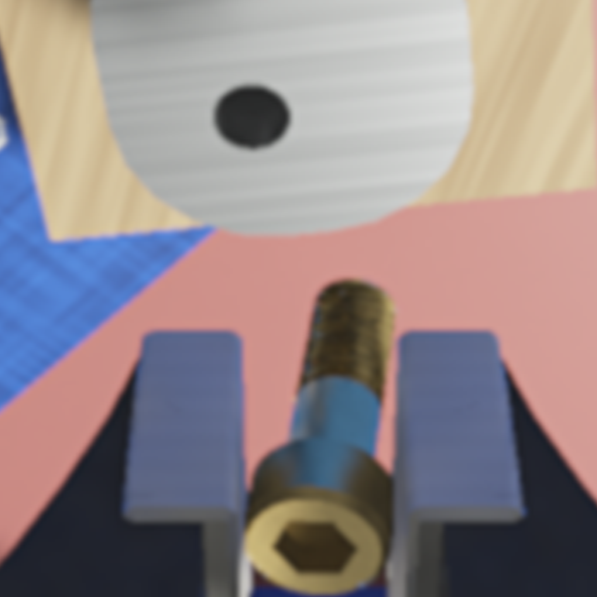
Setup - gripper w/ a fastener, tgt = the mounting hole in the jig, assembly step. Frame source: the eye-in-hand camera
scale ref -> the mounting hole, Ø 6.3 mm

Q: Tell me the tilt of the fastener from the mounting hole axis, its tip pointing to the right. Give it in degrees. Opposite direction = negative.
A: 7
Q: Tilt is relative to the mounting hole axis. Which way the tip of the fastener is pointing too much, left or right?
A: It points too much to the right.
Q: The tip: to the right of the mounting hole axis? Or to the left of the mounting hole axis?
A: right
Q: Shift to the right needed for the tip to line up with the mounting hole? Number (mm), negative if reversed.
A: -7.5
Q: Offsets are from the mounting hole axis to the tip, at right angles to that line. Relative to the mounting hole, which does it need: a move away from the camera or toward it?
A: toward
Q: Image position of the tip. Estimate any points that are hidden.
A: (354, 308)
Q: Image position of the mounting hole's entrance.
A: (252, 117)
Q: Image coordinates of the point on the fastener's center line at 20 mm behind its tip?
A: (320, 514)
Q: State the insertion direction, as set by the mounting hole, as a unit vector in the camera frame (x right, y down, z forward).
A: [0.01, -0.63, 0.78]
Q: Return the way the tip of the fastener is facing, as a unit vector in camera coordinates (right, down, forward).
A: [0.14, -0.63, 0.77]
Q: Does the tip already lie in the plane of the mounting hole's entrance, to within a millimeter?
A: no
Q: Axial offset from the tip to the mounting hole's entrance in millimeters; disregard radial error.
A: 22.9 mm
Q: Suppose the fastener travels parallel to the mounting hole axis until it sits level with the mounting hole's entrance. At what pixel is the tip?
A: (347, 125)
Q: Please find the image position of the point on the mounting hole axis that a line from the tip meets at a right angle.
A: (246, 300)
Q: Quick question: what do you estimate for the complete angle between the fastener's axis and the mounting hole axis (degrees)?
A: 7°
